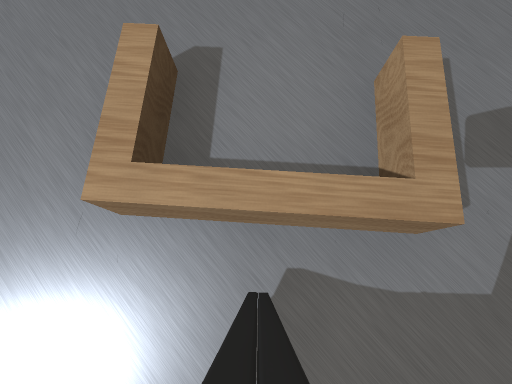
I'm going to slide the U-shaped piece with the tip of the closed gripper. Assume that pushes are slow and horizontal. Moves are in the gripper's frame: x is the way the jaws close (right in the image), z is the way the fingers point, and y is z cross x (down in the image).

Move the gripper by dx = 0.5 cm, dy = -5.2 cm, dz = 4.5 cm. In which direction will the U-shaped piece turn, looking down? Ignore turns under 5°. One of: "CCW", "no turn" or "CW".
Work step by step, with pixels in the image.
The push goes from [257, 302] to [272, 144].
In the image, it goes mostly up.
The center of mass is at [271, 156].
The push's line passes through the center of mass.
Pushing up, through the center of mass, slides it with almost no turn.
Answer: no turn
